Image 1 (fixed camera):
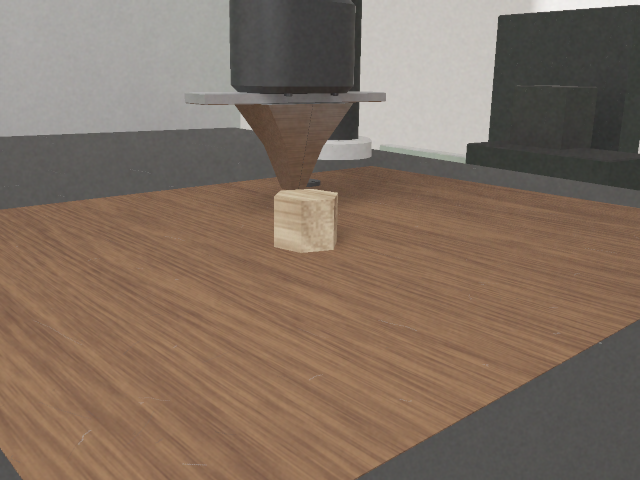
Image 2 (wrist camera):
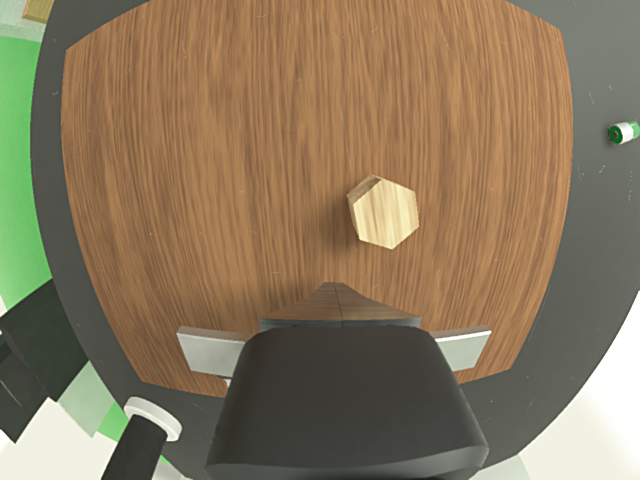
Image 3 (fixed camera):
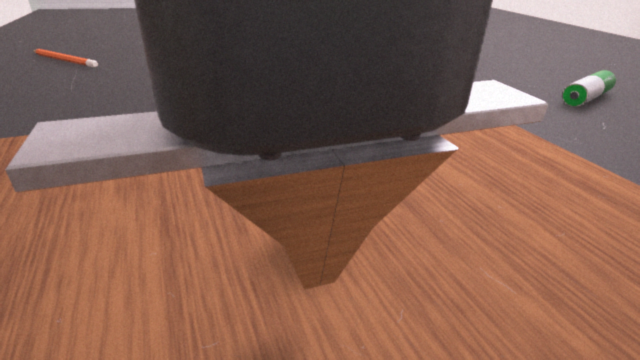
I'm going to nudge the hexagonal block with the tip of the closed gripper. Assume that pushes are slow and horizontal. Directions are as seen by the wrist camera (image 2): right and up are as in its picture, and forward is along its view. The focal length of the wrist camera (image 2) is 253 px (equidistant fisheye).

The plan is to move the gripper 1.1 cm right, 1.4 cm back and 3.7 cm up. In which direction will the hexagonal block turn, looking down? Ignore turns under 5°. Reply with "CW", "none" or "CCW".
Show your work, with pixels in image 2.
The push goes from (333, 289) to (355, 224).
In image 2, it goes mostly up.
The center of mass is at (381, 209). Projected to the push's height, it's at (384, 212).
The push's line passes left of the center of mass.
Pushing up, left of the center of mass, turns it clockwise.
Answer: CW

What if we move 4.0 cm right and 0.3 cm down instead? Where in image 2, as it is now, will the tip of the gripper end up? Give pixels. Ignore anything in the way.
(398, 292)

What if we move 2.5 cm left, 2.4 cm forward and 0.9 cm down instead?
(294, 295)

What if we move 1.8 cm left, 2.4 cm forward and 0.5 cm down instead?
(305, 290)

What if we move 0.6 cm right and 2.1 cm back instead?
(347, 297)
